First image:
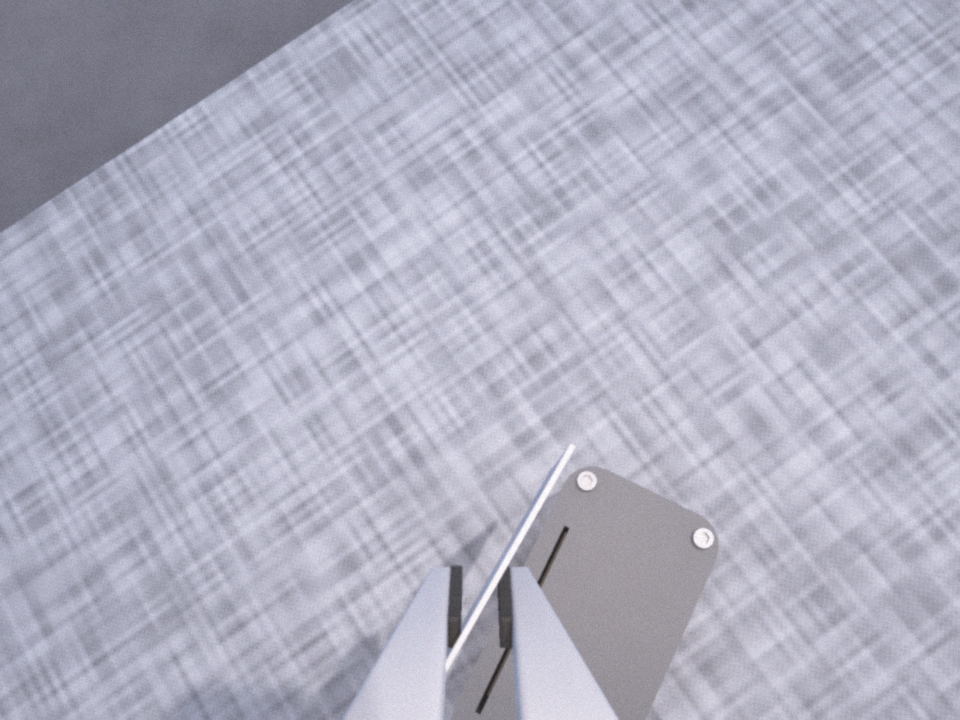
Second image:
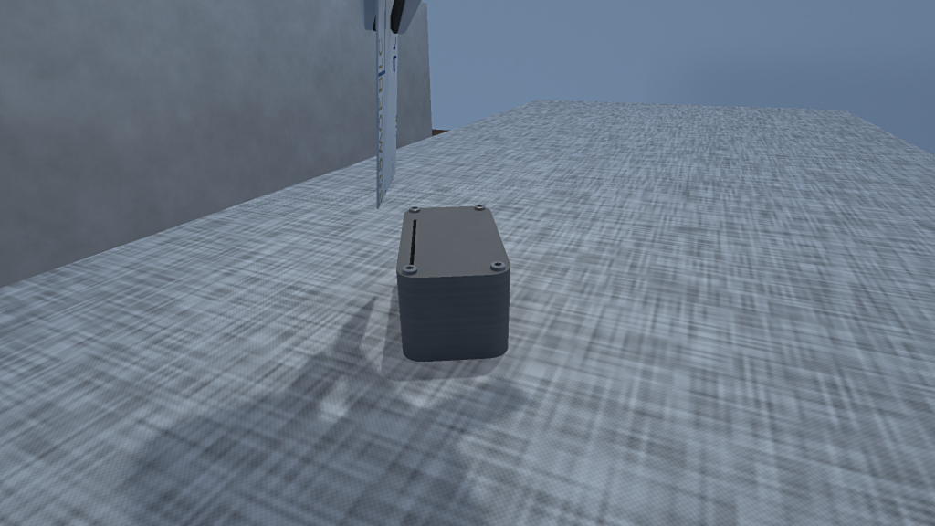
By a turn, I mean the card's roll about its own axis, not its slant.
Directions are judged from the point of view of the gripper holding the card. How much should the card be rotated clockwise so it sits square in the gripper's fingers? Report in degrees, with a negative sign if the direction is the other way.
-31

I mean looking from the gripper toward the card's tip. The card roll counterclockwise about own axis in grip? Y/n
No
